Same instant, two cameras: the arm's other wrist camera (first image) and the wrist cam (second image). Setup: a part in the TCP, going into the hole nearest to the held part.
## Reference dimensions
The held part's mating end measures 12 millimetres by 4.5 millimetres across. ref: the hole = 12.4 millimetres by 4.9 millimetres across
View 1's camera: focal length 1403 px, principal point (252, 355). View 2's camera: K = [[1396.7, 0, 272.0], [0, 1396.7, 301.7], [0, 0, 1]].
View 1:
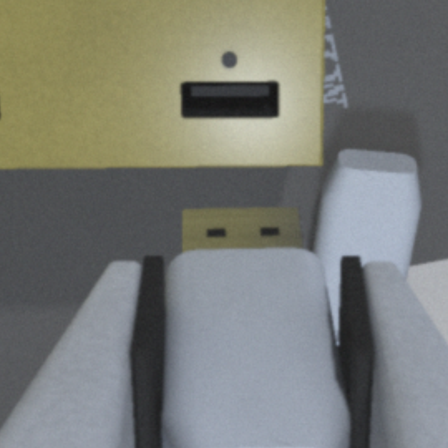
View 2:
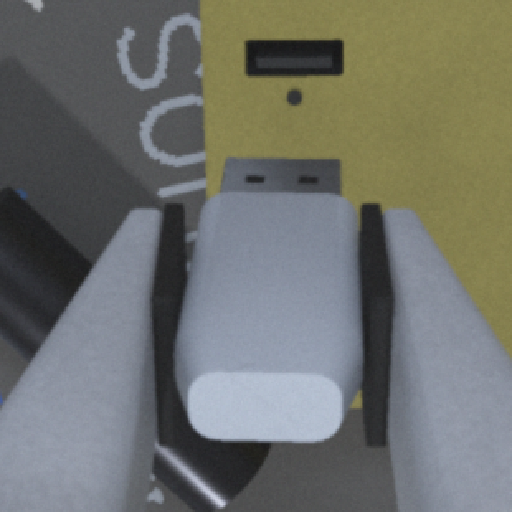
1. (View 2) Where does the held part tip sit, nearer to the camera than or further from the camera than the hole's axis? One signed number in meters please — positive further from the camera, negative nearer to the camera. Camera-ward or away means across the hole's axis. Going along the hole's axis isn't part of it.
-0.001
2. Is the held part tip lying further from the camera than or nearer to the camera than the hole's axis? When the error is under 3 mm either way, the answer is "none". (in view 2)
none
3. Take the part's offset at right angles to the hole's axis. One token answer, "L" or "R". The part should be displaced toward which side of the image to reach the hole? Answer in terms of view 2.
R
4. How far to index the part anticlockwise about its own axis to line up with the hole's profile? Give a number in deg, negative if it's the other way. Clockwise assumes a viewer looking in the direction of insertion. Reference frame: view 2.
1
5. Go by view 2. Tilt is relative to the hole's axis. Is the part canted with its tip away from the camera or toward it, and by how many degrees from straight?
Tip away from the camera, 2°
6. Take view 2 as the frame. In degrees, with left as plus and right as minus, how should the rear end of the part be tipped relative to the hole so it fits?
-2°
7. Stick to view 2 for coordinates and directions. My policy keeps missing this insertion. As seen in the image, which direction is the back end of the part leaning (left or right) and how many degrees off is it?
Left, 2 degrees
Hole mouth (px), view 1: (230, 100)
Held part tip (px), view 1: (241, 226)
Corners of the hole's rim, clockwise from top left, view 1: (179, 81), (279, 80), (279, 118), (181, 119)
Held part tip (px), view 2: (283, 177)
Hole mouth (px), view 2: (294, 58)
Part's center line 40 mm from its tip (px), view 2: (266, 383)
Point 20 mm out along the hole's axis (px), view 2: (296, 121)
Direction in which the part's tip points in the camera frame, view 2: [0.04, -0.49, 0.87]
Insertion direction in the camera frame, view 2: [0.00, -0.51, 0.86]
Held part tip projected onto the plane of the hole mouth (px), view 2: (281, 54)
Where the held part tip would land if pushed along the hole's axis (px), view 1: (243, 103)
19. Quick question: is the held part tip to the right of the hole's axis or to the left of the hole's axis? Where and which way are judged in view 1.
Right
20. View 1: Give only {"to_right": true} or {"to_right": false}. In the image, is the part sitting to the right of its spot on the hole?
{"to_right": true}
